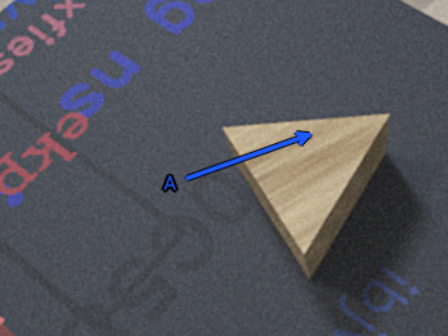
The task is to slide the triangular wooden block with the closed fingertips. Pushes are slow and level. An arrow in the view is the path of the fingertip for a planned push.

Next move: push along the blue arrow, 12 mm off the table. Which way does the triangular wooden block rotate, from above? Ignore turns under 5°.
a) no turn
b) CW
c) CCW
b
